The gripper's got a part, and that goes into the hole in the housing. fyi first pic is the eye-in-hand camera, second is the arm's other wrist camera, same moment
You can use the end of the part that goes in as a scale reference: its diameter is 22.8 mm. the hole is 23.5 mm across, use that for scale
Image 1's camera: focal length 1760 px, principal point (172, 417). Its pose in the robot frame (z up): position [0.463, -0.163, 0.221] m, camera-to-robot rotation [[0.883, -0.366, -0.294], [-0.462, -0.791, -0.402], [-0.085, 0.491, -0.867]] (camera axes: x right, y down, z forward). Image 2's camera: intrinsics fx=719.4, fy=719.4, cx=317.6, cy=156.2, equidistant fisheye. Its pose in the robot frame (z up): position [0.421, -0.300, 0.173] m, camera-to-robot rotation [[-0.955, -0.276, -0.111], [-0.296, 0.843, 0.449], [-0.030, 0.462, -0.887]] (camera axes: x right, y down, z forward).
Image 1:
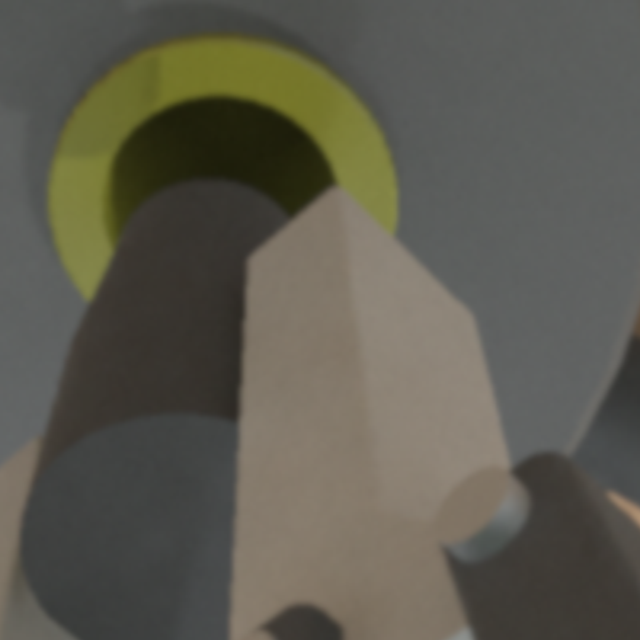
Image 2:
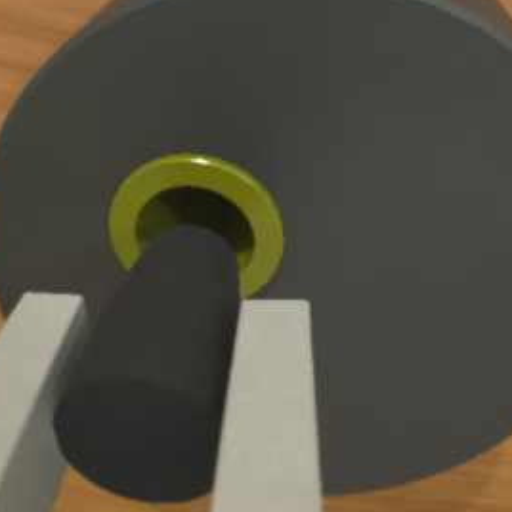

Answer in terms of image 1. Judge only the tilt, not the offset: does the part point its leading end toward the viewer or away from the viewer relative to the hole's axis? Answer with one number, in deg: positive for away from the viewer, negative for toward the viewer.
-4

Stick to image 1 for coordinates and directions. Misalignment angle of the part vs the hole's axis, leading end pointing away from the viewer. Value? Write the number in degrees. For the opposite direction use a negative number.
-4

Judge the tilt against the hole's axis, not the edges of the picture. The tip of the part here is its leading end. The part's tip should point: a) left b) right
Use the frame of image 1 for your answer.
b

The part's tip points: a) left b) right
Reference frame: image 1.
a

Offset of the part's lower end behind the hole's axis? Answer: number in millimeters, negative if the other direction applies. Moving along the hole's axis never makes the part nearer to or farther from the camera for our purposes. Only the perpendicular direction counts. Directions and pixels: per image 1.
1

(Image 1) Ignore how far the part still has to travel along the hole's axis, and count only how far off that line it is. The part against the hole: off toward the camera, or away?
away
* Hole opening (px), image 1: (220, 209)
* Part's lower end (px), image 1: (210, 265)
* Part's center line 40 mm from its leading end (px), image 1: (187, 522)
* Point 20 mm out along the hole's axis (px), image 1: (206, 298)
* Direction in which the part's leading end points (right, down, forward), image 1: [0.06, -0.55, 0.83]
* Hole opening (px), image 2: (194, 238)
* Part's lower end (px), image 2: (190, 267)
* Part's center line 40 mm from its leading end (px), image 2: (146, 426)
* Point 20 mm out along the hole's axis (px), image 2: (173, 305)
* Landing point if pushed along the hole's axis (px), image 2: (199, 235)
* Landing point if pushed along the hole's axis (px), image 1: (217, 222)

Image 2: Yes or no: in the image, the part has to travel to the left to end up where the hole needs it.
Yes
